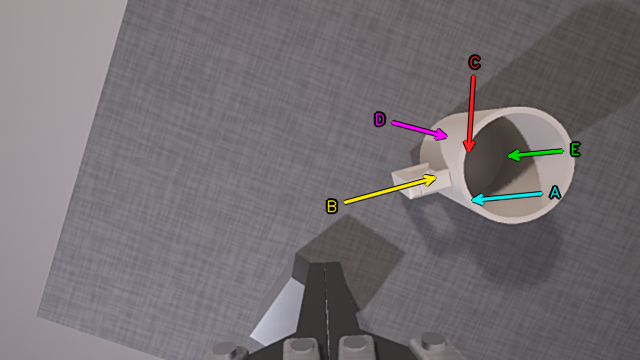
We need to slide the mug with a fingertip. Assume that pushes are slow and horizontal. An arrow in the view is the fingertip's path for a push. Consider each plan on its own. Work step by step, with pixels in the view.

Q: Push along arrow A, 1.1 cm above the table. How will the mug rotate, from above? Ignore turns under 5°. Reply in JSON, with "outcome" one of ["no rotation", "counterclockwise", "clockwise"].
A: Center of mass: [472, 162]
Path: [541, 193] to [473, 200]
Looking along the push, its line passes 3.4 cm left of the center of mass.
Pushing on the left turns it clockwise.
Answer: {"outcome": "clockwise"}

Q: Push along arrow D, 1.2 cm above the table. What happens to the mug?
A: Center of mass: [472, 162]
Path: [392, 122] to [444, 136]
Looking along the push, its line passes 1.4 cm left of the center of mass.
Pushing on the left turns it clockwise.
Answer: It slides, and turns clockwise by about 35° (seen from above).
